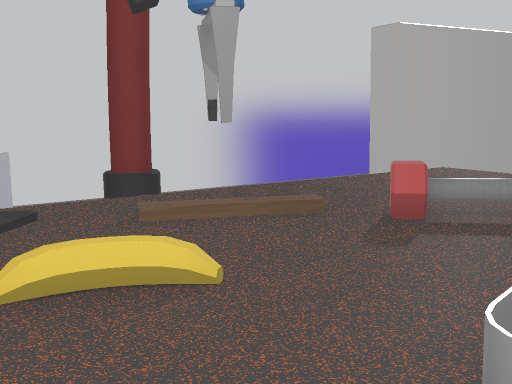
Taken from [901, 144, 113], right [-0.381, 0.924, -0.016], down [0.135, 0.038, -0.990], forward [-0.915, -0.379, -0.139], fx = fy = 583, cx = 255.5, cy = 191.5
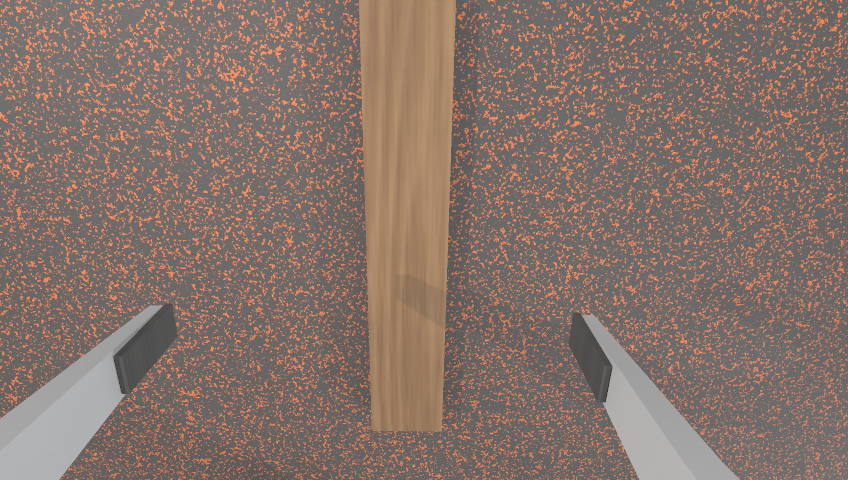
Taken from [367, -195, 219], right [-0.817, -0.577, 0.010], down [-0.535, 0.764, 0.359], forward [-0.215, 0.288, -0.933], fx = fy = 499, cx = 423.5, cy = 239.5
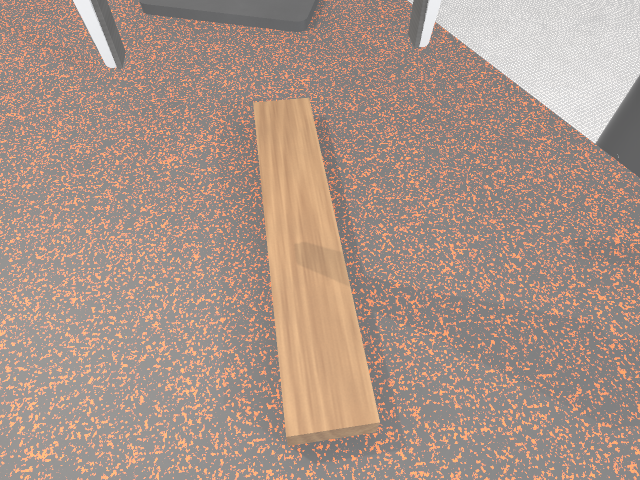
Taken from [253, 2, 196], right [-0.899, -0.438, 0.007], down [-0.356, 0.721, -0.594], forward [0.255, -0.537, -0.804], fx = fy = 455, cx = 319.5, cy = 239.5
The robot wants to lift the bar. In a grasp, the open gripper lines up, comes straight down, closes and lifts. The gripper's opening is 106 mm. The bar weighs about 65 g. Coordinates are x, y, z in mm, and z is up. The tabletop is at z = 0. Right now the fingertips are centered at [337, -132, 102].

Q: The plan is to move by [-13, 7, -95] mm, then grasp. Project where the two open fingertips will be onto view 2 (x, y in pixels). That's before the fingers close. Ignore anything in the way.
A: [290, 239] and [522, 245]

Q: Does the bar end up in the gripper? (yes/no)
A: yes
